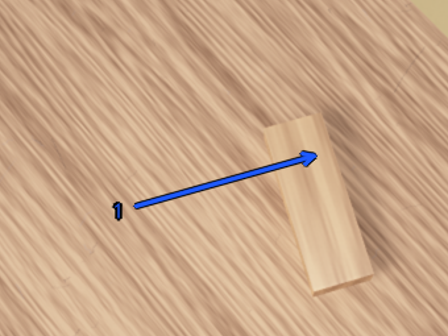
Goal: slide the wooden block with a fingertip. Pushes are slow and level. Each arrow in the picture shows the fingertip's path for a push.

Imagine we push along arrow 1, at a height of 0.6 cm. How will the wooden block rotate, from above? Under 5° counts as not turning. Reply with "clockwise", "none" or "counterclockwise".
clockwise
